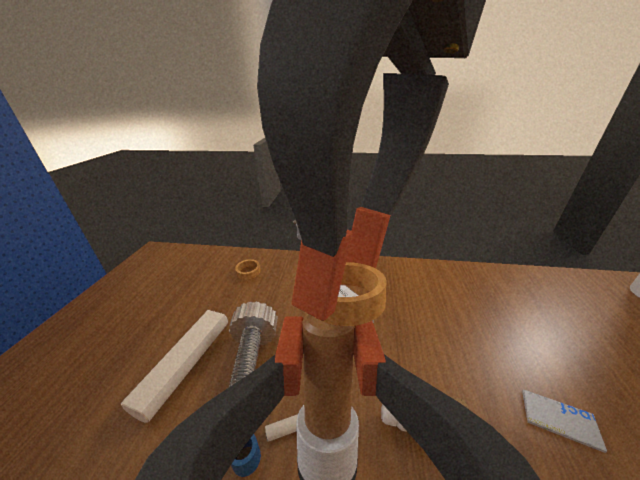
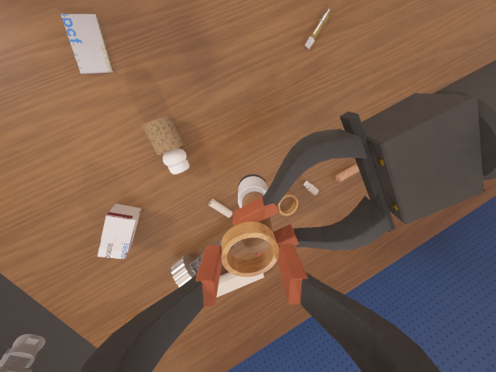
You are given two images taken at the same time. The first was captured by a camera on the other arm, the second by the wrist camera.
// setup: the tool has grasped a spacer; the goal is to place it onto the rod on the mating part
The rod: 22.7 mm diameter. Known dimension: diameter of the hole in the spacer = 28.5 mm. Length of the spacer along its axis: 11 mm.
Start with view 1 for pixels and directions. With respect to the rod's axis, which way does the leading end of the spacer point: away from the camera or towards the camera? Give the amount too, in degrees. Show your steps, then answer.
Leading end at [345, 301]
10 mm back along its center line: [344, 281]
If it were straight, that would be at [345, 280]
The difference has a component of 0.9 px towards the camera
At about 0.92 px/mm, that's 0.9 / 0.92 = 1.0 mm
Its rear end leans asin(1.0 / 10) = 6° that way, so its leading end points away from the camera
Final answer: 6 degrees away
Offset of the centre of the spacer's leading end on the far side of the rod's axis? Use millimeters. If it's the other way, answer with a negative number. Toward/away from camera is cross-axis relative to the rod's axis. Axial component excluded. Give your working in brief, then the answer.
View 1: leading end at [345, 301], rod at [328, 317]
View 2: leading end at [248, 243], rod at [258, 242]
Let g be the gap along the axis, d the offset away from view 1's camera, and s the offset to the right in view 1
s ≈ 7.3 mm
In view 1 it looks 7.1 mm out along the axis: 0.86 g + 0.51 d - 0.02 s = 7.1
In view 2 it looks -6.7 mm across the axis (right is positive): -0.94 d - 0.35 s = -6.7
Solving: g = 5.8 mm, d = 4.4 mm
Final answer: 4.4
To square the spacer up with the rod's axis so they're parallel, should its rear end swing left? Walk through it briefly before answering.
Leading end at [345, 301]
10 mm back along its center line: [344, 281]
If it were straight, that would be at [345, 280]
The difference has a component of 1.1 px left
At about 2.3 px/mm, that's 1.1 / 2.3 = 0.5 mm
Its rear end leans asin(0.5 / 10) = 3° that way, so its leading end points right
Final answer: no
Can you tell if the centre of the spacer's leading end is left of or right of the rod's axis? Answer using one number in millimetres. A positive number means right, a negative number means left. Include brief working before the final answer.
Leading end at [345, 301], rod at [328, 317]
Gap along the axis ≈ 5.7 mm
Pushed straight on, it lands at [345, 312]
Its miss has a component of 16.5 px right
Scale that way ≈ 2.25 px/mm
Offset = 16.5 / 2.25 = 7.3 mm
Final answer: 7.3
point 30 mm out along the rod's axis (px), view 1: [329, 252]
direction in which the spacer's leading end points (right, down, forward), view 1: [0.05, 0.94, 0.34]
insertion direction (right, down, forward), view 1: [0.00, 0.97, 0.25]
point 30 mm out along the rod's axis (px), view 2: [262, 280]
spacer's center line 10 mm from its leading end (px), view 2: [250, 254]
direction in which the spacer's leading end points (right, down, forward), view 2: [-0.13, -0.43, 0.89]
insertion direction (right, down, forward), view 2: [-0.03, -0.44, 0.90]
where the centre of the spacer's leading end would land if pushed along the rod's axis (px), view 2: [248, 237]
